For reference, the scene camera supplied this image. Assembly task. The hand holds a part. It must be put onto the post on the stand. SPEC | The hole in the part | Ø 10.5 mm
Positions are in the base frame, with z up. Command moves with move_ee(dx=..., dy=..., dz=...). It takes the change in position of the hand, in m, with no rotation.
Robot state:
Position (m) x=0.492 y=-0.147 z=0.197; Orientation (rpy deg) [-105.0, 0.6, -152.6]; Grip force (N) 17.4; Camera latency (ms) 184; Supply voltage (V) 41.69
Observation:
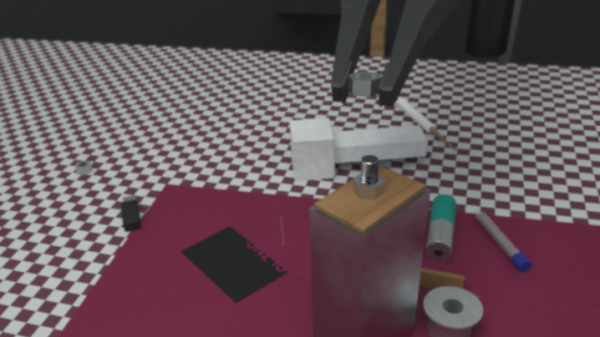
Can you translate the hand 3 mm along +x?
move_ee(dx=0.003, dy=0.000, dz=0.000)
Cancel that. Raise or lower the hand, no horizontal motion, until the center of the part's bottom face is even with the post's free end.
move_ee(dx=0.000, dy=0.000, dz=-0.042)
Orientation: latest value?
[-105.0, 0.6, -152.6]
